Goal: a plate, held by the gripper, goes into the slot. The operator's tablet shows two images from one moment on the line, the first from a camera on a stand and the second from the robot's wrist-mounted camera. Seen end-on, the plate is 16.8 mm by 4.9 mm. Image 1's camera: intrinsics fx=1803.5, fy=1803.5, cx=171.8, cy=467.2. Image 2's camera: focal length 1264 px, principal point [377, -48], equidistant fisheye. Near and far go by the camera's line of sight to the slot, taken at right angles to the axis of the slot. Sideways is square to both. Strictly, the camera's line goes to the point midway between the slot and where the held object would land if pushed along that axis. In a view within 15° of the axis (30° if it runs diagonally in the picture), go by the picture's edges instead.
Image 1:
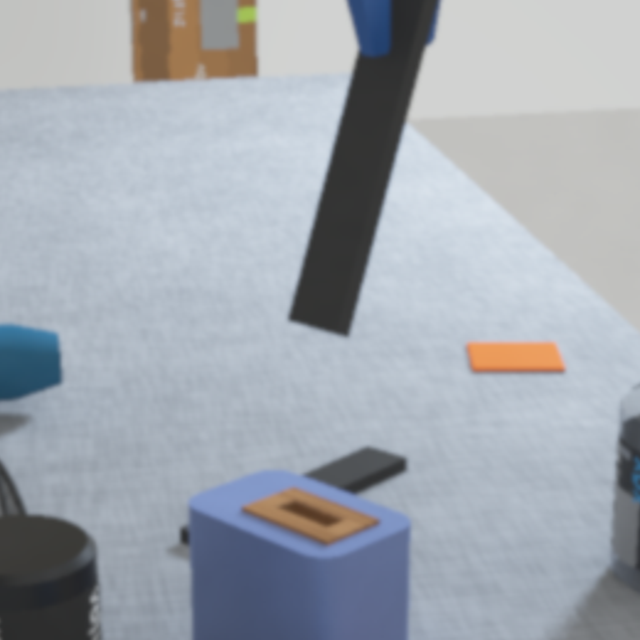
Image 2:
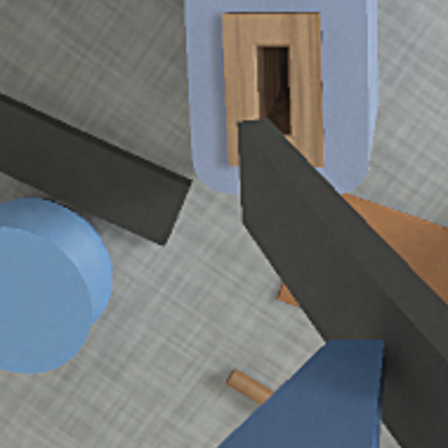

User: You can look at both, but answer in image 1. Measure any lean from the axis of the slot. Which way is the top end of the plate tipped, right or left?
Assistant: It's tipped right.
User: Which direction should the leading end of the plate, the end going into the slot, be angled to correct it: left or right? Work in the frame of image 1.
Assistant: right
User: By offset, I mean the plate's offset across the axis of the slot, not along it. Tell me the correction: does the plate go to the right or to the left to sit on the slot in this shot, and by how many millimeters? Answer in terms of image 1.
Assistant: To the left, 2 millimeters
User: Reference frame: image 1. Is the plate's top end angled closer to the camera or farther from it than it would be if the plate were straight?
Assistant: It's angled farther from the camera.
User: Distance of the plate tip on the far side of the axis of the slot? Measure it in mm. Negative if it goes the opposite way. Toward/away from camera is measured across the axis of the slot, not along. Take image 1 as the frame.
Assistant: +2
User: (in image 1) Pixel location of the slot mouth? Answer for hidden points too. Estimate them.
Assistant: [310, 512]
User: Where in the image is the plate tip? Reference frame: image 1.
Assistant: [317, 329]
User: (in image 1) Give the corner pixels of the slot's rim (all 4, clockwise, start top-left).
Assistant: [276, 506], [293, 499], [344, 519], [327, 526]
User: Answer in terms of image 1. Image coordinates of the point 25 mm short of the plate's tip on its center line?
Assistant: [343, 229]
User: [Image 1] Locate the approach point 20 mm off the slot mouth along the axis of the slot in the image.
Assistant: [309, 439]
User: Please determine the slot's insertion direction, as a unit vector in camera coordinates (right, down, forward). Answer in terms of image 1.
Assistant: [0.03, 0.93, 0.37]
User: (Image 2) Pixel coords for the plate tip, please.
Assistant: [254, 170]
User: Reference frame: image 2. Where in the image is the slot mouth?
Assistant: [273, 91]
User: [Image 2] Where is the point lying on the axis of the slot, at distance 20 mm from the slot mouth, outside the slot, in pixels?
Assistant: [259, 120]
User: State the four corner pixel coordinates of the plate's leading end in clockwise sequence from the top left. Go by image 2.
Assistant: [237, 121], [267, 118], [271, 218], [241, 222]
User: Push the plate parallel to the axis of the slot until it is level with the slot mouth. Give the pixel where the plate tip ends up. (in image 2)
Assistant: [287, 91]
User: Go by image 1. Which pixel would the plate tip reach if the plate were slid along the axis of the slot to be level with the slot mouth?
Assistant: [318, 509]
